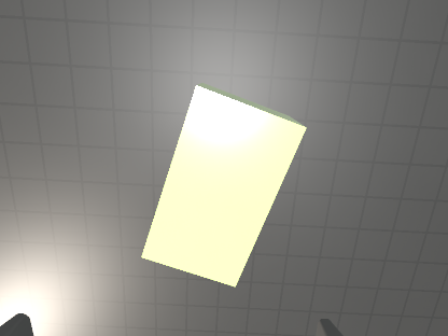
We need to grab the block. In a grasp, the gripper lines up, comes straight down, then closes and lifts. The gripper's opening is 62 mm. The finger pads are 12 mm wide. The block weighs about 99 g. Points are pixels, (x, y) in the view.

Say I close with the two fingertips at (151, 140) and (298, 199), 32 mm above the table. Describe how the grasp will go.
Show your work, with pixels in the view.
Way in: clear.
The fingers overlap it by 4 mm from their tips.
Width at the pads: 42 mm
Once gripped, the pads press on it head-on.
Weight: about 99 g
Center of mass: (218, 183), 10 mm horizontally from the middle of where it's gripped
The pads can hold that.
Answer: It's held firmly, and lifts cleanly.
